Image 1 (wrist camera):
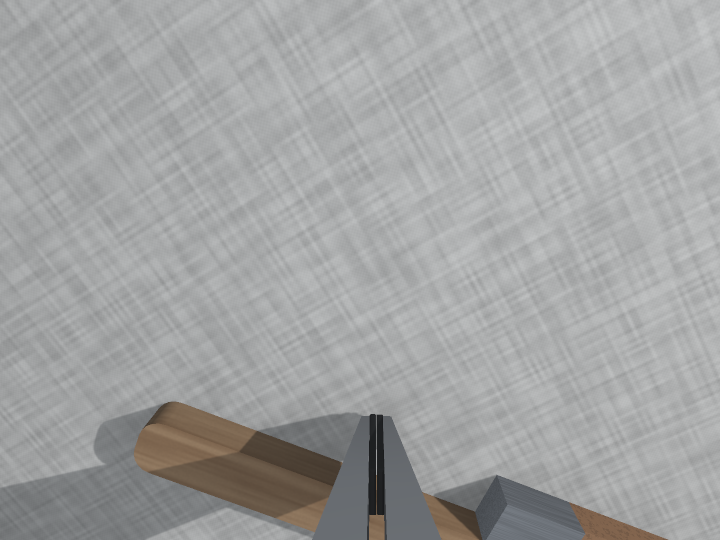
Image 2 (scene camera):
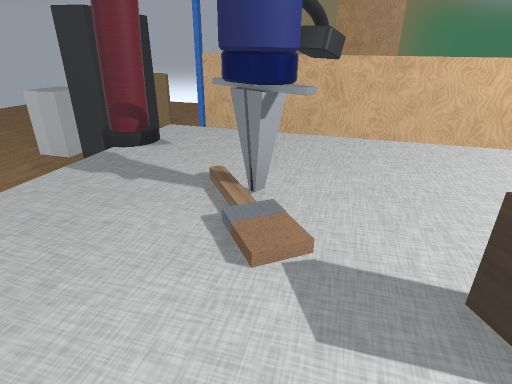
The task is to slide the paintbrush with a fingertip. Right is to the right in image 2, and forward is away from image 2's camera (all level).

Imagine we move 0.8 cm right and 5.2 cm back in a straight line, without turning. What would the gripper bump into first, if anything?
The paintbrush
